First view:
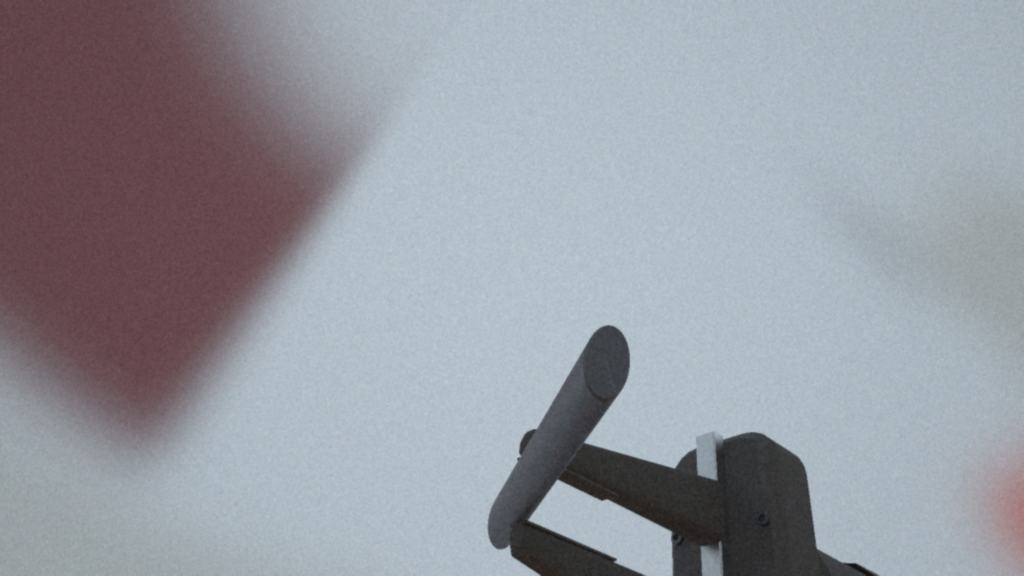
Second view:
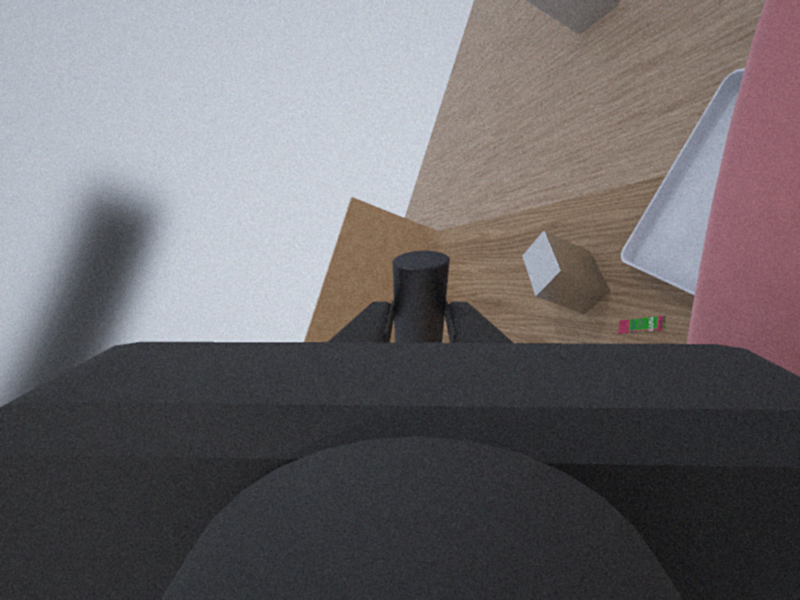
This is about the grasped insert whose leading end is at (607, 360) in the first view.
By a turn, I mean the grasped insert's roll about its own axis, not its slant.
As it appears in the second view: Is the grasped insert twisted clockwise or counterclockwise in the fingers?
Counterclockwise
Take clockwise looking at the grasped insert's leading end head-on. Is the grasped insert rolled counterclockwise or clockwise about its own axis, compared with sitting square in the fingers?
Clockwise
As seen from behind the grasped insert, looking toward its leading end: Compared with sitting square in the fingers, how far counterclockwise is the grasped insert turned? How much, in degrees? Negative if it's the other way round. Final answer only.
7
